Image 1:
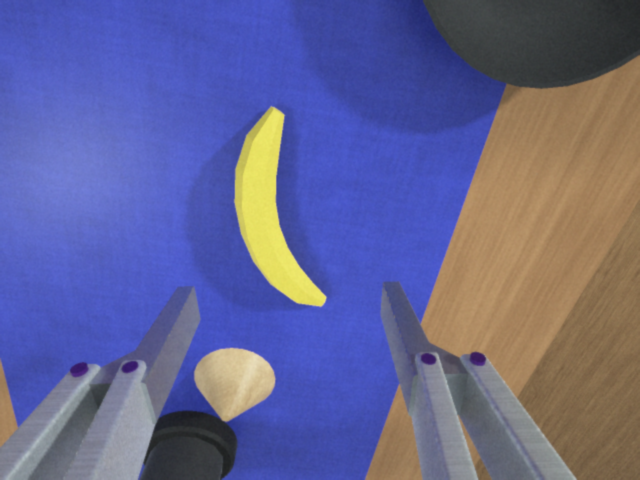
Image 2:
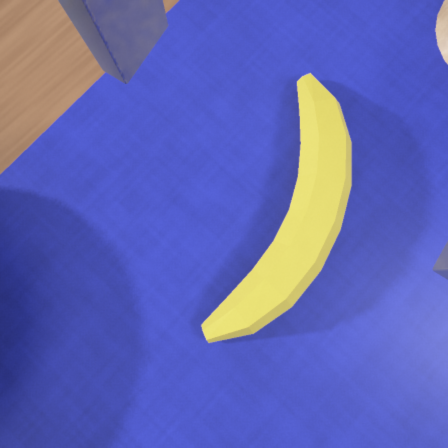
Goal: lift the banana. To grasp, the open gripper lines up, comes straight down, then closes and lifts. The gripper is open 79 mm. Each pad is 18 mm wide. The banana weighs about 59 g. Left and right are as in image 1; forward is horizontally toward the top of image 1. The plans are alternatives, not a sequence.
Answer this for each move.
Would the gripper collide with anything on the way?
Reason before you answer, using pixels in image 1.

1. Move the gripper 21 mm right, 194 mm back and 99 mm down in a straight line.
Path of the gripper's tip: (289, 301) to (326, 416)
Height above the table: 122 mm to 23 mm
Nothing is in the way.
Answer: No

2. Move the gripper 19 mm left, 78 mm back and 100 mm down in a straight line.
Path of the gripper's tip: (289, 301) to (275, 310)
Height above the table: 122 mm to 22 mm
Nothing is in the way.
Answer: No
